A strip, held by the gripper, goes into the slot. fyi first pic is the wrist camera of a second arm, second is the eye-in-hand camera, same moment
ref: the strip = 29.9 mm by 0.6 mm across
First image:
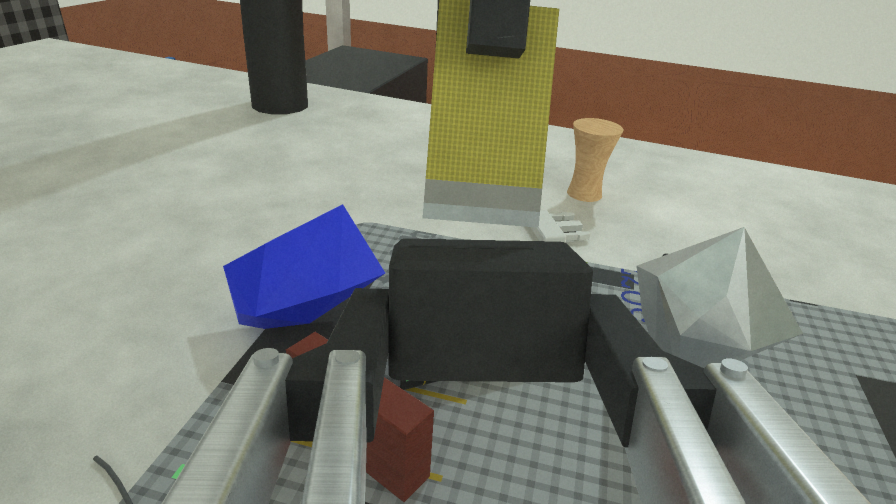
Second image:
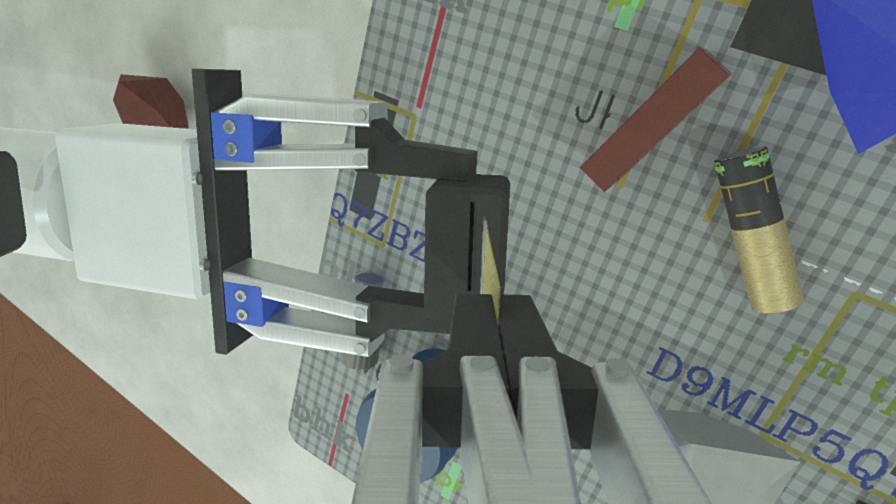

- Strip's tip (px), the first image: (480, 222)
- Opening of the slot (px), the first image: (471, 247)
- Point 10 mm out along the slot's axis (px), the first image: (472, 208)
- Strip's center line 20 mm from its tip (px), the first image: (487, 144)
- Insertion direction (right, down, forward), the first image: [-0.03, 0.97, 0.23]
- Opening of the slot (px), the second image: (470, 247)
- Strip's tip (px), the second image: (482, 261)
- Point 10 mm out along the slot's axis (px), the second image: (467, 256)
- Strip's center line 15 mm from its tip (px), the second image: (485, 279)
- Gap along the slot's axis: 6 mm
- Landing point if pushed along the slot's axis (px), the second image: (483, 256)
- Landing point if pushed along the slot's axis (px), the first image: (479, 243)
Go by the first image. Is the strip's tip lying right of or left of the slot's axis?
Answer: Right
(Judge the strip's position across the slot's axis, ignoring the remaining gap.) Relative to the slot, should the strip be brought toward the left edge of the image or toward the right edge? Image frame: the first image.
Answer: It should be brought toward the left edge.
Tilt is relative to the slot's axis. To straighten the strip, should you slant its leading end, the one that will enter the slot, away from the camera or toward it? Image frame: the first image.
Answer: away
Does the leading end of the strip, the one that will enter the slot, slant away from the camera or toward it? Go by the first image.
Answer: toward
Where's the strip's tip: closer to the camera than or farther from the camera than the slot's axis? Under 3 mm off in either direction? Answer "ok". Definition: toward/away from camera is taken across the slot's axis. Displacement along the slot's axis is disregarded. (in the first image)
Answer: Farther
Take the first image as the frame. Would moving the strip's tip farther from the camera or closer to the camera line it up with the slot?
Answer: Closer
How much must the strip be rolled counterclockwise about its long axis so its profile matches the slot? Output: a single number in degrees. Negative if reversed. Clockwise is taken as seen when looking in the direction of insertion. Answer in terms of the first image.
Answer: 0
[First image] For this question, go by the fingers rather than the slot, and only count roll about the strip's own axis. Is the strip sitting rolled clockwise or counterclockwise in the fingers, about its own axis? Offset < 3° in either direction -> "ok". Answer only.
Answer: ok
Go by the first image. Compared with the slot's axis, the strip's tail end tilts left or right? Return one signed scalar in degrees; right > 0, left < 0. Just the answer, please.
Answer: 3
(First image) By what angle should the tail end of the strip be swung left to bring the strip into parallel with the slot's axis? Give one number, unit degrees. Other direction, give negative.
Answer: 3
